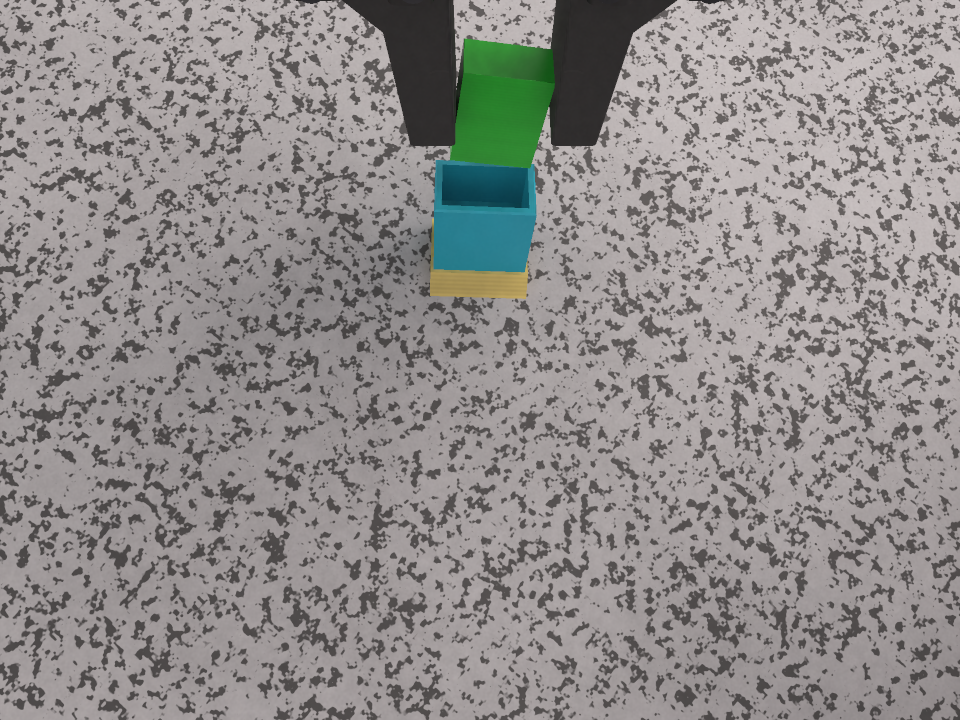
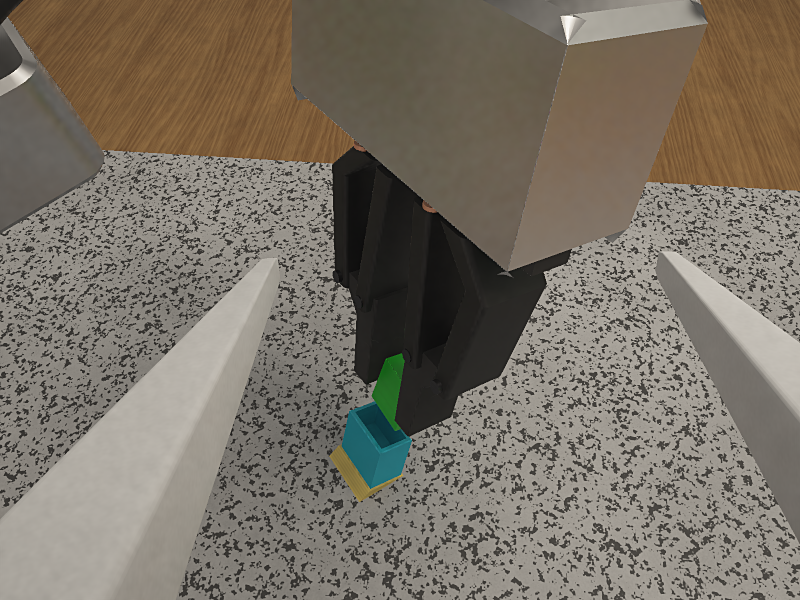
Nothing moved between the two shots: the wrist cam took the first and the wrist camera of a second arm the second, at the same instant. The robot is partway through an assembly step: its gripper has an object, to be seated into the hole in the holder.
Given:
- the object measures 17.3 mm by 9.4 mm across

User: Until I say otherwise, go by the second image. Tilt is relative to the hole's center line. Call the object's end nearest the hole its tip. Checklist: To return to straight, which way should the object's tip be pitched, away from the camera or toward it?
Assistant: The tip should be pitched 2° toward the camera.

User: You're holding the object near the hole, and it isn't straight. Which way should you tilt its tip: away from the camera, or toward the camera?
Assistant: toward

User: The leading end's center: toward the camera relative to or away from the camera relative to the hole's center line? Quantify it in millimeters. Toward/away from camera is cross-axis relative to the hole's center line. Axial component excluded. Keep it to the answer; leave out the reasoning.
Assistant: away, 2.4 mm

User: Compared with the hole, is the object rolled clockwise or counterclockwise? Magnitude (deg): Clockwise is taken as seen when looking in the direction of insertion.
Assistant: 0 degrees

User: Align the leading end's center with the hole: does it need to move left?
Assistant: yes

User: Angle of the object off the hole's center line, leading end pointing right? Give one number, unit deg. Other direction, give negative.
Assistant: -5
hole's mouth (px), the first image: x=485, y=186
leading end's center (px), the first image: x=490, y=148
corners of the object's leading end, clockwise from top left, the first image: x=450, y=128, x=528, y=136, x=530, y=168, x=449, y=160
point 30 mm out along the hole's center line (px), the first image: x=496, y=79
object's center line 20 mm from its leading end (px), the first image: x=506, y=72
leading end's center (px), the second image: x=393, y=409
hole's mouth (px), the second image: x=380, y=425
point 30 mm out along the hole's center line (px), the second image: x=394, y=372
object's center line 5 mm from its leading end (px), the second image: x=396, y=401
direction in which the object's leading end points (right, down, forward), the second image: [-0.26, 0.68, 0.68]
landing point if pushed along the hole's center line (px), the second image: x=389, y=422
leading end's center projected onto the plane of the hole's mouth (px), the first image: x=487, y=172
